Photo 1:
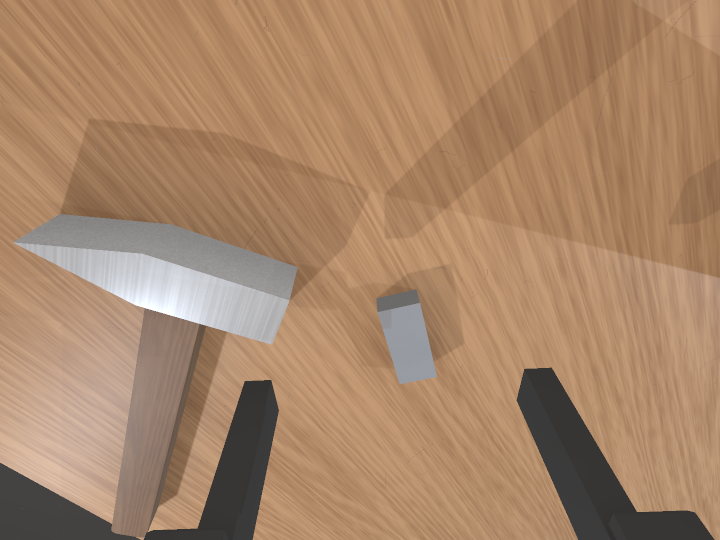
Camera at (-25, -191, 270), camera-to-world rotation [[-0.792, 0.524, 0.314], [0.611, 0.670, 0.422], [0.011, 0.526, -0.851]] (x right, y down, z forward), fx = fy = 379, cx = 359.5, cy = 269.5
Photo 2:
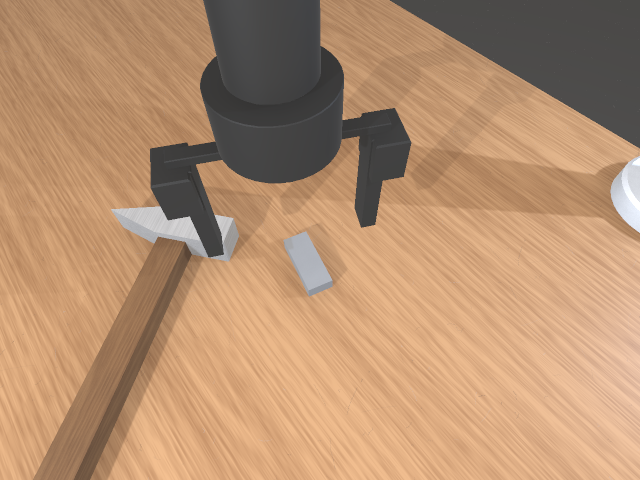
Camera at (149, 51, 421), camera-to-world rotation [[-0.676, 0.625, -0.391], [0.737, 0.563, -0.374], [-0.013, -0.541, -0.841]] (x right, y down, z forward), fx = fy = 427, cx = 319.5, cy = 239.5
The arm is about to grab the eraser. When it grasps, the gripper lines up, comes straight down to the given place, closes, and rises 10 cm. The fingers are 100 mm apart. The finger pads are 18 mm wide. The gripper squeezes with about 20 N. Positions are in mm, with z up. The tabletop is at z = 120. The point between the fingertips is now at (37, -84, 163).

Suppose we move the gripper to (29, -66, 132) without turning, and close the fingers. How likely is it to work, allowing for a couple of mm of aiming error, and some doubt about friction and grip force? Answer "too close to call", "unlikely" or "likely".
too close to call

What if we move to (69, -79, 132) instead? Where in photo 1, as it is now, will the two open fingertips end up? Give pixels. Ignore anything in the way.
(249, 377) and (444, 368)
